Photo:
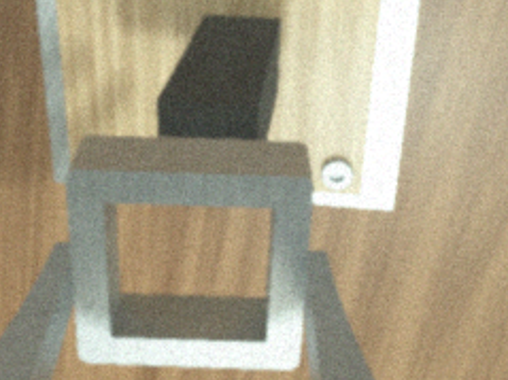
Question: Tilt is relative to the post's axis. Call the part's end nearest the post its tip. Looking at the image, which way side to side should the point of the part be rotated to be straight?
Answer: Right
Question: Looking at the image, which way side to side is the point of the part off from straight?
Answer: Left
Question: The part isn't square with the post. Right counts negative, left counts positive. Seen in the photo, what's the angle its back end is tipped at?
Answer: -6.6°
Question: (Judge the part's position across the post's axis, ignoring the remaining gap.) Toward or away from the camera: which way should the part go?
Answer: Toward the camera
